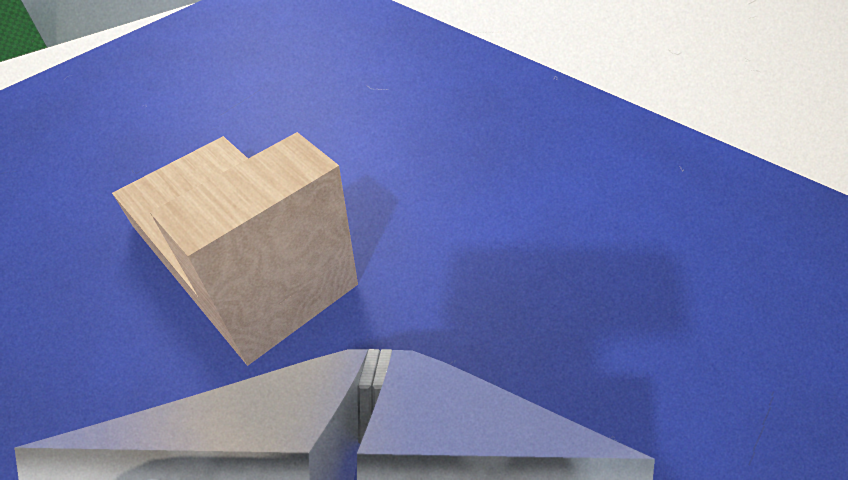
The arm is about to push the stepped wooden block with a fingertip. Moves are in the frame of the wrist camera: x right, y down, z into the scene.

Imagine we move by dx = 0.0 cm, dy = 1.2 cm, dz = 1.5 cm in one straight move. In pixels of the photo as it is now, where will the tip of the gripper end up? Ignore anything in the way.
[385, 409]

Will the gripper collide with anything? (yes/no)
no
